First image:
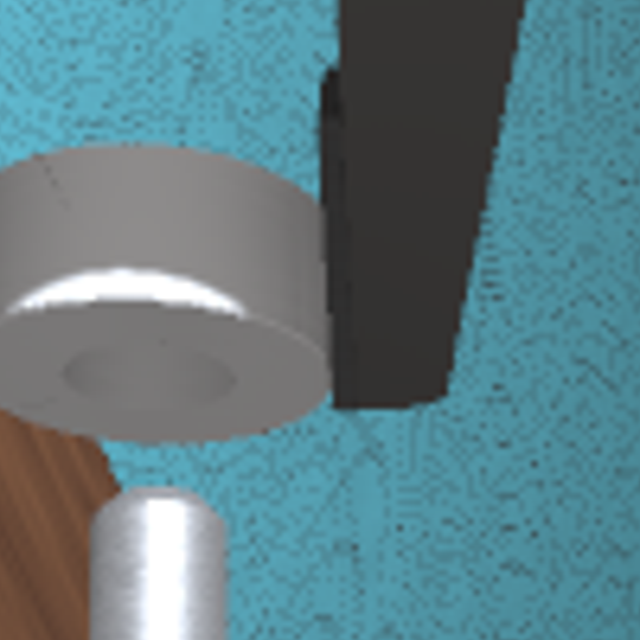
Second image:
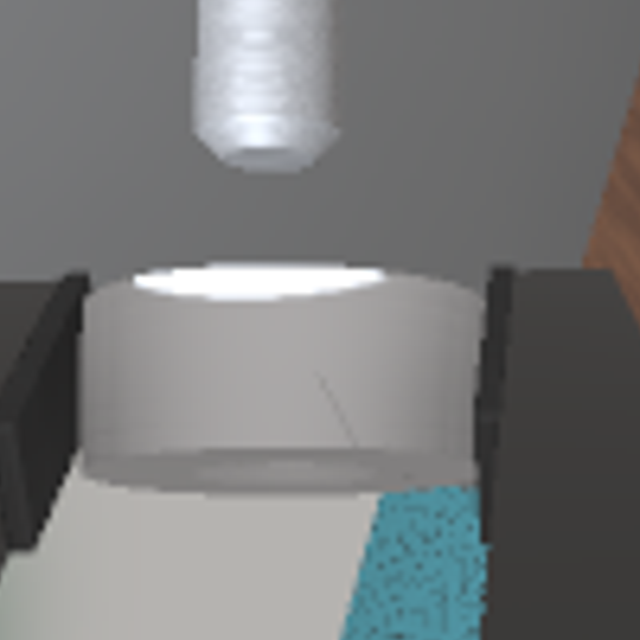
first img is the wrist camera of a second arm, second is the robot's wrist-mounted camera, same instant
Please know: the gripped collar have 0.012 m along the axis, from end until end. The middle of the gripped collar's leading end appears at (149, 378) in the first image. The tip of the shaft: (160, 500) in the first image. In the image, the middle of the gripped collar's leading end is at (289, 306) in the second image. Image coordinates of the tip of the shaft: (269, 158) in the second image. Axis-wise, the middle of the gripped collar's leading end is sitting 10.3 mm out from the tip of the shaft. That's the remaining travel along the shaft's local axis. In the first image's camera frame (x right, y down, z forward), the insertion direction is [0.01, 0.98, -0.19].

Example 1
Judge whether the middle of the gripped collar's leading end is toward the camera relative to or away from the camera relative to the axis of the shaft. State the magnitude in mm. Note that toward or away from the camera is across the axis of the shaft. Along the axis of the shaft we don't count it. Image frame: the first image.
Away, 1.5 mm
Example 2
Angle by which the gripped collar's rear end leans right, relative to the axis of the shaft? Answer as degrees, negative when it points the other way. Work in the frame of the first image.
0
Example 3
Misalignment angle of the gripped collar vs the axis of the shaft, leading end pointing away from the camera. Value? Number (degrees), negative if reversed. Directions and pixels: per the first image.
0
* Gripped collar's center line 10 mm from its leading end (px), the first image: (151, 255)
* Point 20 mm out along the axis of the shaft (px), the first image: (165, 250)
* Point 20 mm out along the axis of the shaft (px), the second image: (268, 441)
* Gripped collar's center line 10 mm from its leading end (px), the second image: (289, 447)
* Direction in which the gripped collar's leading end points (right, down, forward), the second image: [-0.02, -0.99, 0.15]
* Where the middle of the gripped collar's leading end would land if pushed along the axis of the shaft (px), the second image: (289, 163)
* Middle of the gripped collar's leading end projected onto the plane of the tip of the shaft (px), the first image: (146, 507)
